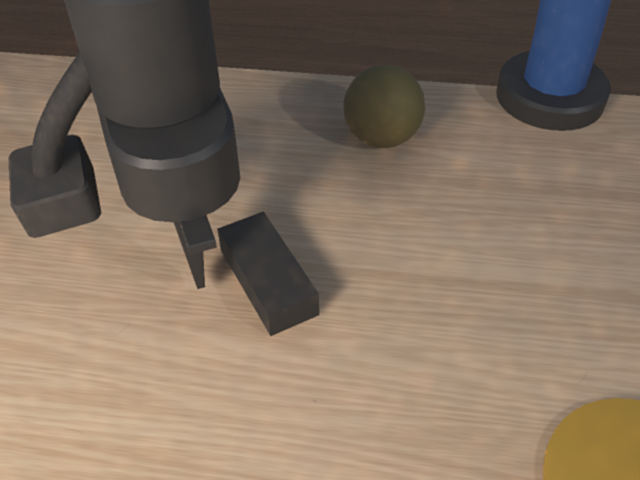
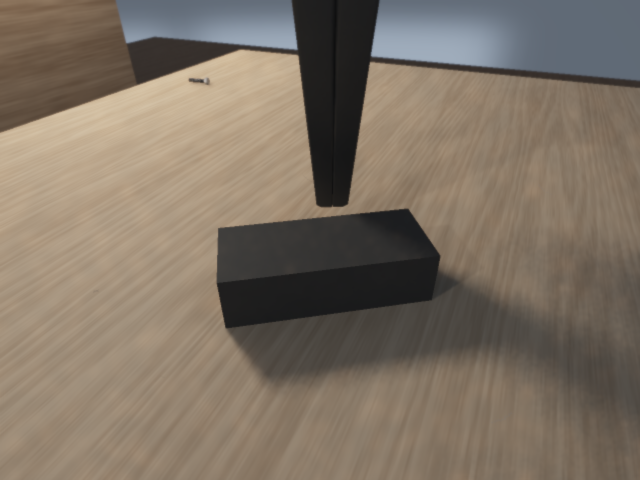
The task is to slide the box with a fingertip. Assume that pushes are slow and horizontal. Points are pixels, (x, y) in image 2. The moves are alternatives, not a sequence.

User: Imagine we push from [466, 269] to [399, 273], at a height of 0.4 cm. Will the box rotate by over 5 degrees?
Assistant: No

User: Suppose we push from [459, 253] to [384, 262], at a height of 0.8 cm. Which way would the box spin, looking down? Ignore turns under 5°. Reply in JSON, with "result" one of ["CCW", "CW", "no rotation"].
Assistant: {"result": "no rotation"}

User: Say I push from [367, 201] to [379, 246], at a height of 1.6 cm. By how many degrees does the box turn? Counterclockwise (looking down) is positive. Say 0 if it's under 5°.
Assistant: -21

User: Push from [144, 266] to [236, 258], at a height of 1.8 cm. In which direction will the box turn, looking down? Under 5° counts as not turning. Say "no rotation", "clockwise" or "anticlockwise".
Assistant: no rotation

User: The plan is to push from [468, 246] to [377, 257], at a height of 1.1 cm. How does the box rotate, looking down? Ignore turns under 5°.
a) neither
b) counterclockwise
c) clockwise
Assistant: a

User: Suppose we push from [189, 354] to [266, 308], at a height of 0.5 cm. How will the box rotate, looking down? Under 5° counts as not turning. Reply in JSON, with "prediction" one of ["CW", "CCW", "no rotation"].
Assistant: {"prediction": "CW"}

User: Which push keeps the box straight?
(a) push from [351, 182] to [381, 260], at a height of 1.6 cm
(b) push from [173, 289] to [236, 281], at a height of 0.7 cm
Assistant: (b)
